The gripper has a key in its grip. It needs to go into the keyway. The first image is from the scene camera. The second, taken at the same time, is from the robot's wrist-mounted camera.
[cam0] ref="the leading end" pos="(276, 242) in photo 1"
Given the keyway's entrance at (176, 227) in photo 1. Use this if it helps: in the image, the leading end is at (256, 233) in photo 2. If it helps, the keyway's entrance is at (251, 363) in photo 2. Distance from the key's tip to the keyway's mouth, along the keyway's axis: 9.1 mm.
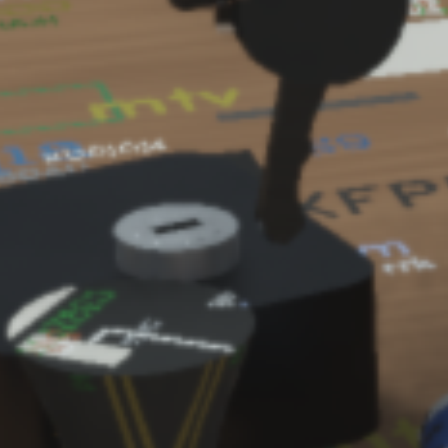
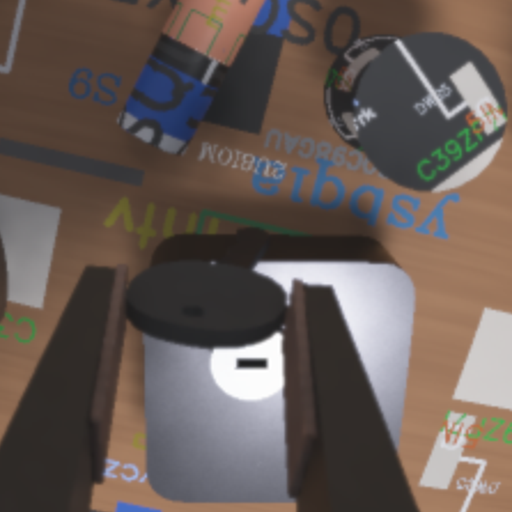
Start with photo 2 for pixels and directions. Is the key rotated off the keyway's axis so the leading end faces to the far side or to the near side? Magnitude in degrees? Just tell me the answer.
near side, 2 degrees
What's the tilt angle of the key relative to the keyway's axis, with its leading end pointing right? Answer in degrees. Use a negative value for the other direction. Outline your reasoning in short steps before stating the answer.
Leading end at (256, 233)
50 mm back along its center line: (182, 335)
If it were straight, that would be at (277, 314)
The difference has a component of 98.1 px left
At about 6.62 px/mm, that's 98.1 / 6.62 = 14.8 mm
Its tail end leans asin(14.8 / 50) = 17° that way, so its leading end points right
=> 17
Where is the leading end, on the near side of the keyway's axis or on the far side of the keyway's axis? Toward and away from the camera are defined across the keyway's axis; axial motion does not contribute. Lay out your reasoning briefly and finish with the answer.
Photo 2: leading end at (256, 233), keyway at (251, 363)
Photo 1: leading end at (276, 242), keyway at (176, 227)
Let g be the gap along the axis, d the offset away from photo 2's camera, and s the offset to the right in photo 2
s ≈ 6.3 mm
In photo 2 it looks -26.7 mm out along the axis: 0.4 g + 0.92 d - 0.04 s = -26.7
In photo 1 it looks -2.8 mm out along the axis: 0.93 g + 0.3 d - 0.22 s = -2.8
Solving: g = 9.0 mm, d = -32.7 mm
=> near side
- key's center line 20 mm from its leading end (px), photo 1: (301, 106)
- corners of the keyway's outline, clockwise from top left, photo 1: (148, 228), (195, 218), (204, 225), (157, 235)
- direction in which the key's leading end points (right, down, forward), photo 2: [0.28, -0.32, 0.90]
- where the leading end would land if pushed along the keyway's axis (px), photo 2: (253, 222)
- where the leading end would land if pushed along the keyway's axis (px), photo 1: (279, 299)
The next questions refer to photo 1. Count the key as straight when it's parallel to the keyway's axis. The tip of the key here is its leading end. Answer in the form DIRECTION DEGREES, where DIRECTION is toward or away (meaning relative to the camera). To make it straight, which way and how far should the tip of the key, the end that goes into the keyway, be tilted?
away 12
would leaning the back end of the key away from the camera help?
no
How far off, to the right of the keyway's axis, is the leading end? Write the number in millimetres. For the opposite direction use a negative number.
14.6
